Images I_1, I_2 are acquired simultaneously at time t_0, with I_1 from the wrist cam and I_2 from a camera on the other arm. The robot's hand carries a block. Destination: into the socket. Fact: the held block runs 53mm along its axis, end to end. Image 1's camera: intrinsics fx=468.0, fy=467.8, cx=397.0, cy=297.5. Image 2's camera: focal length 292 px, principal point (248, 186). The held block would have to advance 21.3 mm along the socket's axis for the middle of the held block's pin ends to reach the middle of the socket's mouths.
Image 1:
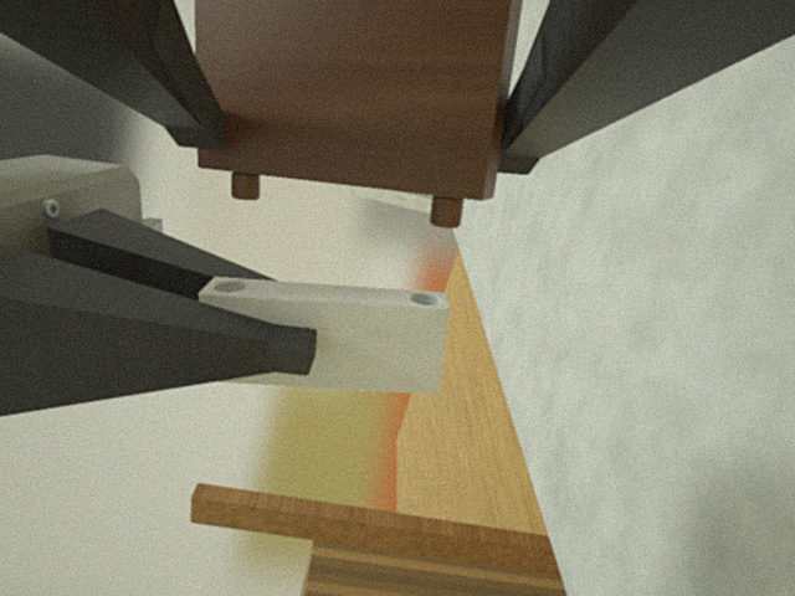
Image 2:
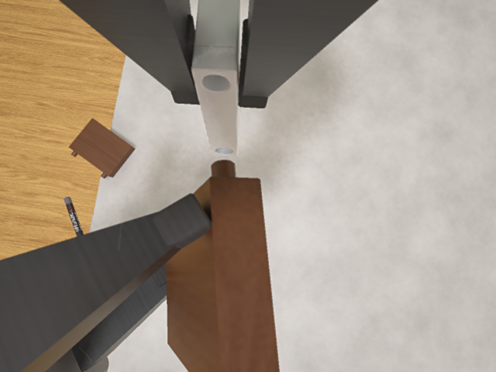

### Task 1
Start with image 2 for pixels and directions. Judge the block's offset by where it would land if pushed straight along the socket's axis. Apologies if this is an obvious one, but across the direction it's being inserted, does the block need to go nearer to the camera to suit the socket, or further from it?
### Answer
nearer
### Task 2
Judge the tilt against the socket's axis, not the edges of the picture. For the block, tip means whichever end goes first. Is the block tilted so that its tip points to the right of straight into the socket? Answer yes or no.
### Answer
no
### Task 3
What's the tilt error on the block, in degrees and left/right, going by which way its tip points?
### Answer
7° left
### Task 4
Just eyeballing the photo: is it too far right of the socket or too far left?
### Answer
It's too far left.
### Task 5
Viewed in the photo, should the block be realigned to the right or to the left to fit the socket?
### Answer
Right
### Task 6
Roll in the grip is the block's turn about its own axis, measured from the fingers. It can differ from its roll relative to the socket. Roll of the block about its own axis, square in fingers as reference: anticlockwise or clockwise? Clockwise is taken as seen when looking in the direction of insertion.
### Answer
clockwise
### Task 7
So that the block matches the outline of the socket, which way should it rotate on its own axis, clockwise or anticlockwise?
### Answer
anticlockwise
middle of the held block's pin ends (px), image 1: (337, 211)
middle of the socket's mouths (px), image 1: (328, 292)
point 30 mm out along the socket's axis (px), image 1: (332, 166)
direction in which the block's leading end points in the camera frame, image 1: [-0.10, 0.96, 0.27]
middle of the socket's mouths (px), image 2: (220, 125)
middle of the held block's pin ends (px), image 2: (199, 186)
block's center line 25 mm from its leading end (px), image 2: (203, 264)
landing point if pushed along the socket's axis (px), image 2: (203, 127)
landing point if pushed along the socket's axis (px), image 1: (334, 302)
